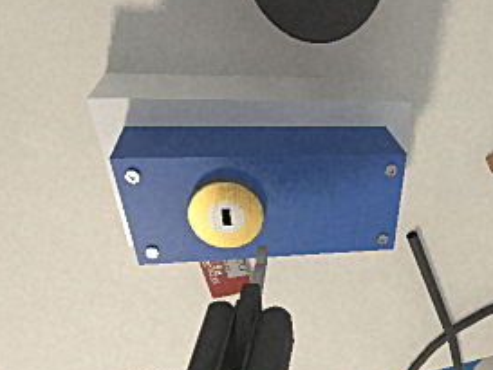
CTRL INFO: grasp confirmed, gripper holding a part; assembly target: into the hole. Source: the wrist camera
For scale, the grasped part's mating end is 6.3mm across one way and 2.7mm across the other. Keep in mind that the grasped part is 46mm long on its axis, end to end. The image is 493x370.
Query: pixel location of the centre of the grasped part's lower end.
(263, 247)
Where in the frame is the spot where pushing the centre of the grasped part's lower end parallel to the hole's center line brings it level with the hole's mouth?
(260, 225)
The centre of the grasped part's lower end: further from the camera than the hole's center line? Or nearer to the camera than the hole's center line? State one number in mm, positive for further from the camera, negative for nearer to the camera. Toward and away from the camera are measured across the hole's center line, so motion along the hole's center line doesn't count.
3
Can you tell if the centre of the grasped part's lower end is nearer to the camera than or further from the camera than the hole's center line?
further
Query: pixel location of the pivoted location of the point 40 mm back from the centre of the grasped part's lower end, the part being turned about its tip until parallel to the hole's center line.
(273, 329)
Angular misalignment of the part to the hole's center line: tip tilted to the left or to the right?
right
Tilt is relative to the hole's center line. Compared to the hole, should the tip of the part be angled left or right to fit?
Left.
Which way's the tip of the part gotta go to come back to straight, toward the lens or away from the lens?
Away
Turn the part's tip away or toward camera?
away
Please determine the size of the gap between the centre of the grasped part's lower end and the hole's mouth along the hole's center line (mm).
15 mm
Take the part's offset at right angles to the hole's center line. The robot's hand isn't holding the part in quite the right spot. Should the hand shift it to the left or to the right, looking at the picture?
It should shift it to the left.
